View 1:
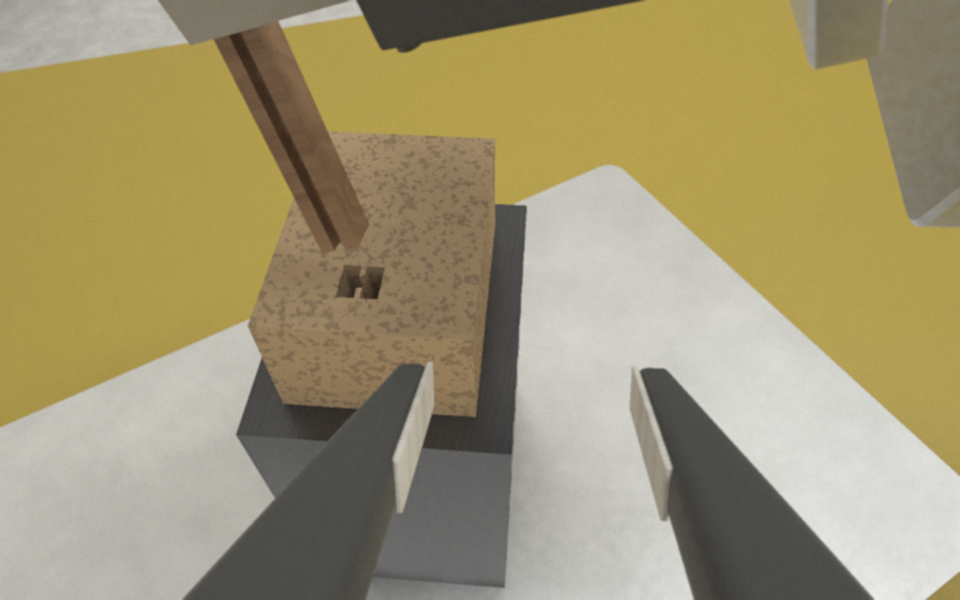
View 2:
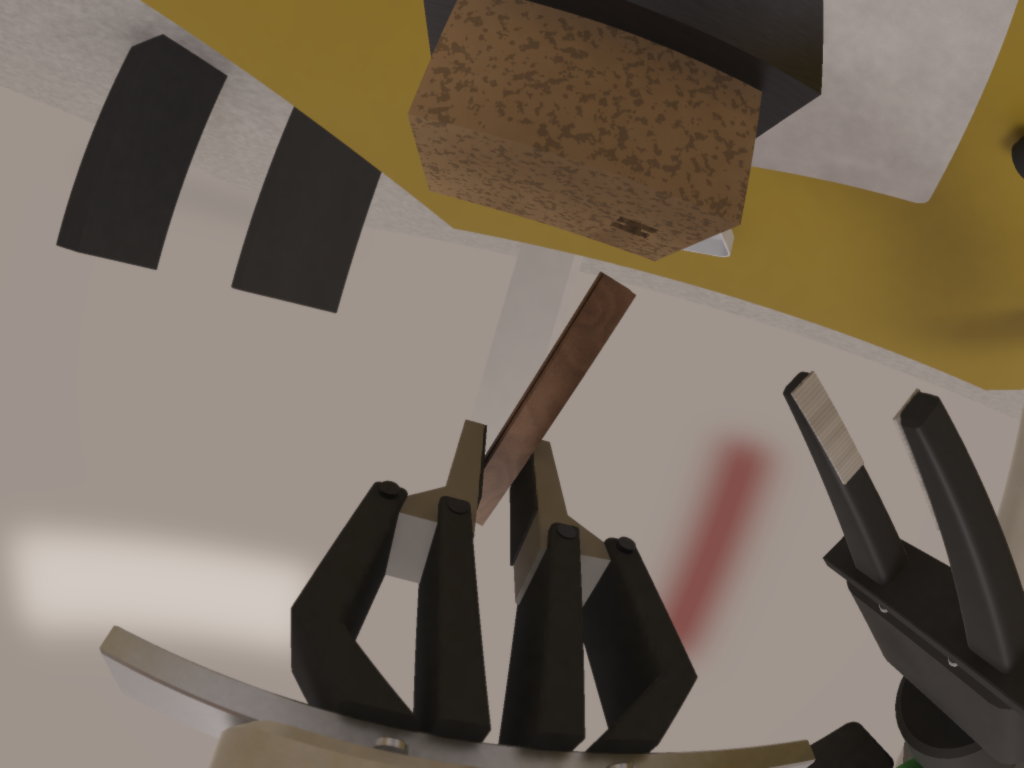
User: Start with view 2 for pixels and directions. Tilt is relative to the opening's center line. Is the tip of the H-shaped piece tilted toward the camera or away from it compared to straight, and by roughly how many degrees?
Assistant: Toward the camera, 14°
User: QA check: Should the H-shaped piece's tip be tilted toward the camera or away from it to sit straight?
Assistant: The tip should be tilted 14° away from the camera.
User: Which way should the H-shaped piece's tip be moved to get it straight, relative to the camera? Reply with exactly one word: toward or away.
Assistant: away
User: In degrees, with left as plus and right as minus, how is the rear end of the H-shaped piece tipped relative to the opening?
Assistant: +17°
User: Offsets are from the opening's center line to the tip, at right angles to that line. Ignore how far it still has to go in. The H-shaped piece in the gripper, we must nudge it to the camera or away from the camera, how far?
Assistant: To the camera, 1.1 mm.
